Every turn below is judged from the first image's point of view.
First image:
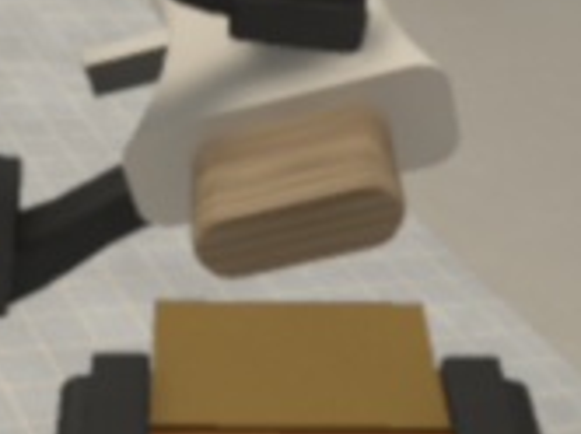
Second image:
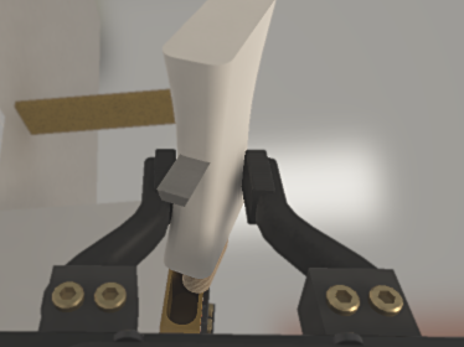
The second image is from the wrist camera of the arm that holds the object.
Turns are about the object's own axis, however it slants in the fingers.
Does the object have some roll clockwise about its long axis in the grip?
no

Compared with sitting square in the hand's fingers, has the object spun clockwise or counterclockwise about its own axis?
counterclockwise
